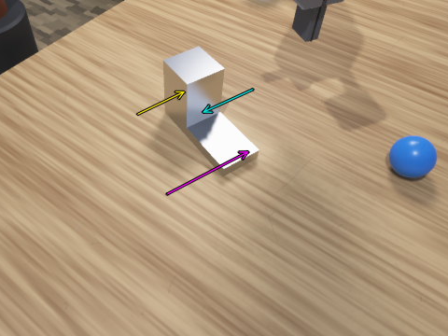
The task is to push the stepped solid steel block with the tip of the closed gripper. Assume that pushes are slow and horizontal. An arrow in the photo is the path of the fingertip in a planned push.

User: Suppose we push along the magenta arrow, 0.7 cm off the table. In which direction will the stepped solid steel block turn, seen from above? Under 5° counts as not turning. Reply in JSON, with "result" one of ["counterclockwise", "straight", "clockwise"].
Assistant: {"result": "counterclockwise"}
